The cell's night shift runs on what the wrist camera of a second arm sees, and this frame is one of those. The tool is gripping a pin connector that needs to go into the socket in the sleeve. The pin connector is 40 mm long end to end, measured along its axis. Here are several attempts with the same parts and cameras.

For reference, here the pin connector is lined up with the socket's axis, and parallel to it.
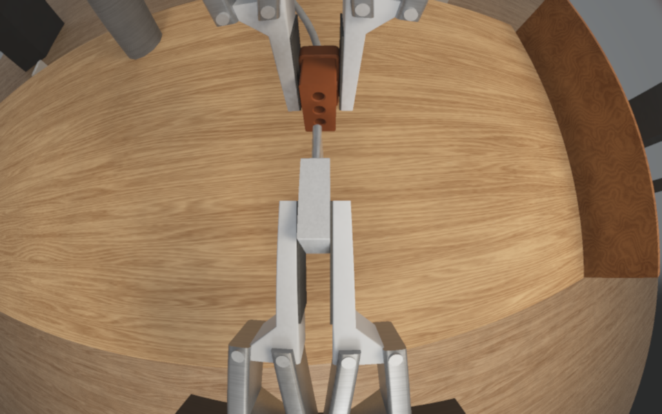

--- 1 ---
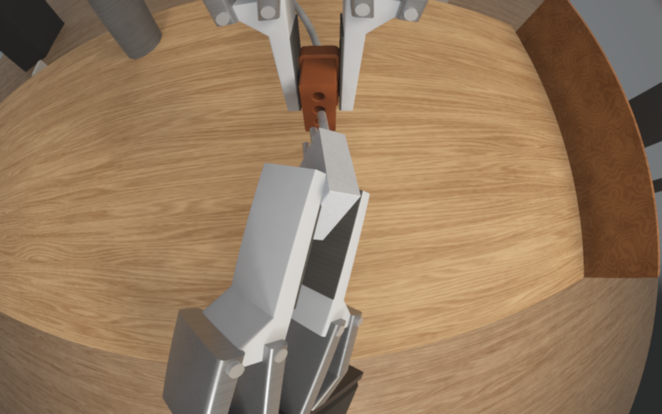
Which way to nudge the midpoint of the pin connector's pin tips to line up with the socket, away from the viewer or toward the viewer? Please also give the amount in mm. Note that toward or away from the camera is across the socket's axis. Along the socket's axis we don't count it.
toward, 0.2 mm
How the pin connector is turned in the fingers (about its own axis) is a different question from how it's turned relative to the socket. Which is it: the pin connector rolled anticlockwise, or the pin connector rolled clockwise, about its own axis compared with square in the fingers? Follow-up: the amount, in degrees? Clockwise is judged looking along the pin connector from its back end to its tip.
anticlockwise, 27.3 degrees
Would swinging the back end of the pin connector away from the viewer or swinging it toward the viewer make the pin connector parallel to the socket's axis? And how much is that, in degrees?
away, 14.8 degrees
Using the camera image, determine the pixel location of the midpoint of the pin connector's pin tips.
(313, 130)
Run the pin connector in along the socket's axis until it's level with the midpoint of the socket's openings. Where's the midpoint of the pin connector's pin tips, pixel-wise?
(314, 110)

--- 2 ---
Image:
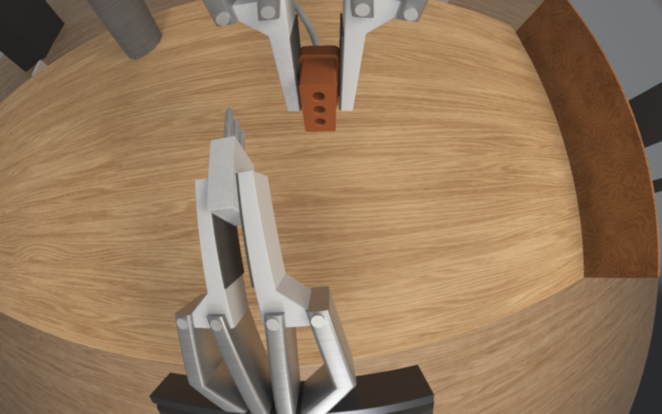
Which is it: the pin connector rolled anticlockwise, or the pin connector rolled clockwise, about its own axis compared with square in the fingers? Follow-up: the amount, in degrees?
clockwise, 1.5 degrees
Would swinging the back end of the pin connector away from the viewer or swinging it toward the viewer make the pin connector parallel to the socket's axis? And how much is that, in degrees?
toward, 2.2 degrees
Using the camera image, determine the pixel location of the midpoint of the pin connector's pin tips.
(236, 121)
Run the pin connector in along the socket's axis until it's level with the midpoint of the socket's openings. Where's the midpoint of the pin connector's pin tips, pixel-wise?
(238, 111)

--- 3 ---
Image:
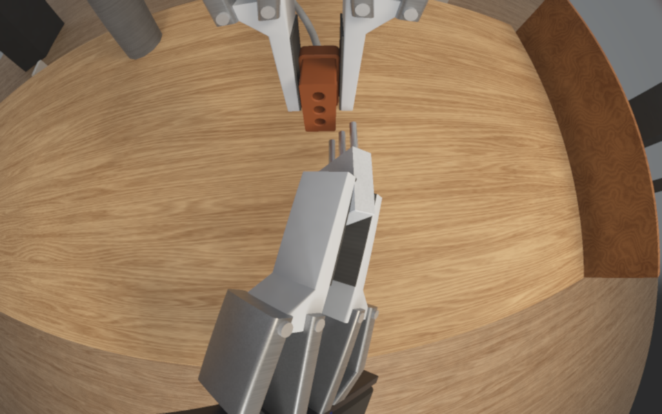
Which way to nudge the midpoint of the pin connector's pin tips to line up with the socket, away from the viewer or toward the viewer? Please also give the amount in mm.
toward, 12.4 mm
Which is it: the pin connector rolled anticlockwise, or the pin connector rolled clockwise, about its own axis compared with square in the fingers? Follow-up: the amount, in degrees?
anticlockwise, 22.9 degrees
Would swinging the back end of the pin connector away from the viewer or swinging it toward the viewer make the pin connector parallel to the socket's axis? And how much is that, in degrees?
toward, 0.3 degrees
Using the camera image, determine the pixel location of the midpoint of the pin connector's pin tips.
(341, 132)
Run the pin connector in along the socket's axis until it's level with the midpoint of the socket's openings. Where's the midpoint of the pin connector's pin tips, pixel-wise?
(341, 128)

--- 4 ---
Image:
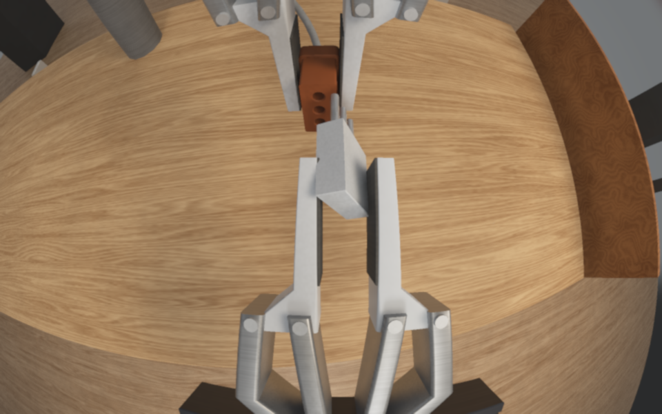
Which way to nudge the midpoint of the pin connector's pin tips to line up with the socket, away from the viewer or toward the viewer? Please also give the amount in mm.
away, 3.9 mm
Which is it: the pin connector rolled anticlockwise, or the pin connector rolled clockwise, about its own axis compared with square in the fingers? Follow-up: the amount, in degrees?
anticlockwise, 22.7 degrees
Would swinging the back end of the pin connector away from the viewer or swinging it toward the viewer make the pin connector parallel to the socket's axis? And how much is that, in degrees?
away, 0.5 degrees
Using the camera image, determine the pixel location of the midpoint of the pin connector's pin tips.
(342, 109)
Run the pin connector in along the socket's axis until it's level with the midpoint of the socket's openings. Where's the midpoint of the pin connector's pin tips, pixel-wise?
(342, 104)

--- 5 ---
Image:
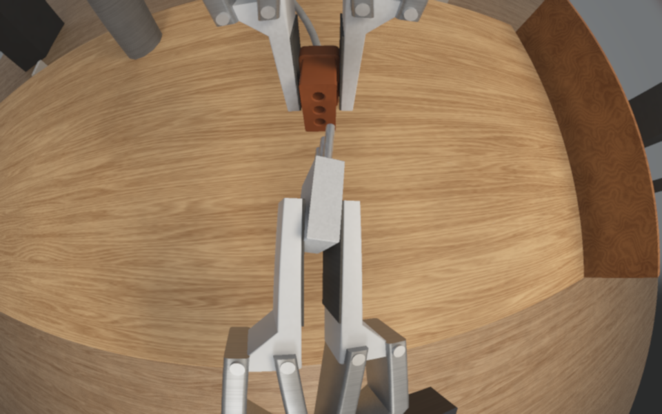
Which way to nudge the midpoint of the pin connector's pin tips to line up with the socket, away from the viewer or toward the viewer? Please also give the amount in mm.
away, 1.3 mm
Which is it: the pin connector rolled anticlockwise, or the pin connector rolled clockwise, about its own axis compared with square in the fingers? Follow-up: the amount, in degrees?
anticlockwise, 0.2 degrees
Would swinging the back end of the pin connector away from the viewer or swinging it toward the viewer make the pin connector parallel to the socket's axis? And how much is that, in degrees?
toward, 0.4 degrees
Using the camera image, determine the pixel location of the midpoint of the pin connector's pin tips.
(324, 138)
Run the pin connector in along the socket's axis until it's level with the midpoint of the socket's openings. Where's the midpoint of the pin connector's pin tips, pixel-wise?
(325, 108)

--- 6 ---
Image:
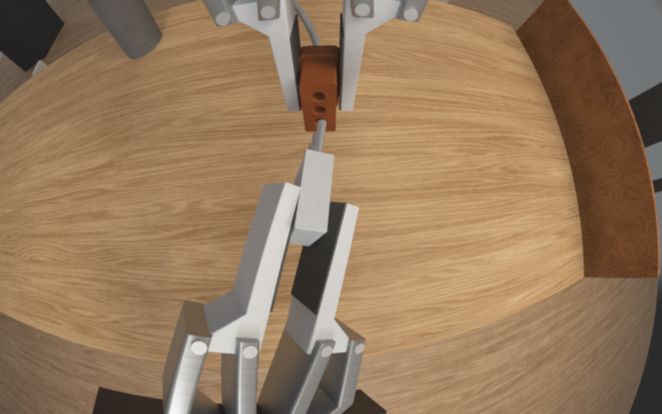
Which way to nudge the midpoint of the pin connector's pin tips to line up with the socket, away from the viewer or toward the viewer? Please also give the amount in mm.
toward, 0.3 mm
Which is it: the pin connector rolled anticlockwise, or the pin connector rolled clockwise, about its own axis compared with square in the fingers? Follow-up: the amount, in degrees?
anticlockwise, 19.3 degrees
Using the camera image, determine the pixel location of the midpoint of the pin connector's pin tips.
(316, 134)
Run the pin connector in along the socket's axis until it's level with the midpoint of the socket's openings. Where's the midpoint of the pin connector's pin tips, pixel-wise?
(317, 110)

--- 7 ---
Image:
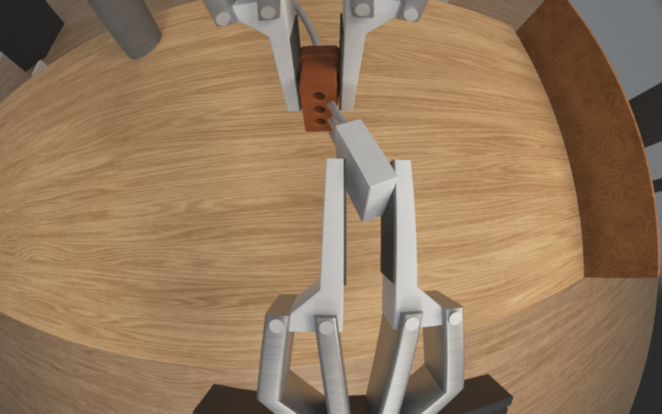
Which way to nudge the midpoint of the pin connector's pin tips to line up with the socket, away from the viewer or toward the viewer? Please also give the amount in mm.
toward, 0.1 mm
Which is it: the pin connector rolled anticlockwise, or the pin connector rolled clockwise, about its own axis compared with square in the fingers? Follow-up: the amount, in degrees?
anticlockwise, 1.4 degrees
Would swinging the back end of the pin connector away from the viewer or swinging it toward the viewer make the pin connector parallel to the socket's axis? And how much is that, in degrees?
away, 8.1 degrees
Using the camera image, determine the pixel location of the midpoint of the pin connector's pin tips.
(331, 119)
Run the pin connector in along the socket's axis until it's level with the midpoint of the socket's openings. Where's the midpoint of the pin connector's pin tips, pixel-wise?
(331, 110)
